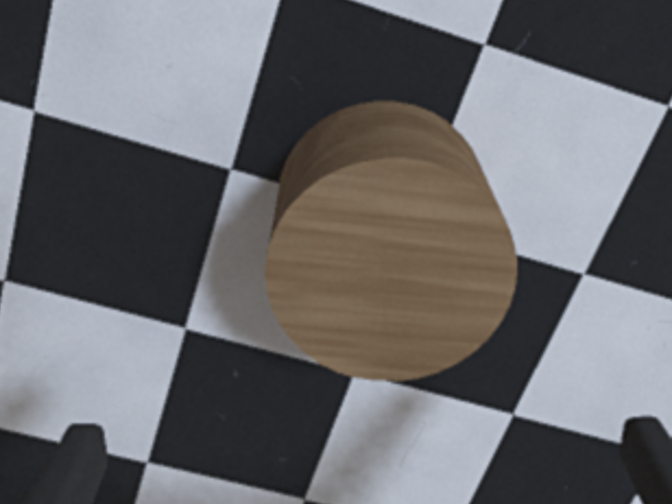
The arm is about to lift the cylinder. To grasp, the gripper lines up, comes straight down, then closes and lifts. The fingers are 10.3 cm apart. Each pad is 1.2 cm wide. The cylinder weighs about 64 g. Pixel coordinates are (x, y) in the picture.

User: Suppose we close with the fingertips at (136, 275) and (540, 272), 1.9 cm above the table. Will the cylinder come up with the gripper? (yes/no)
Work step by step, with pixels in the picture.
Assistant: Way in: clear.
The fingers overlap it by 2.3 cm from their tips.
Width at the pads: 5.3 cm
Once gripped, the pads press on it about 15° from head-on.
Weight: about 64 g
Center of mass: (386, 236), 1.2 cm horizontally from the middle of where it's gripped
The pads can hold that.
Answer: yes
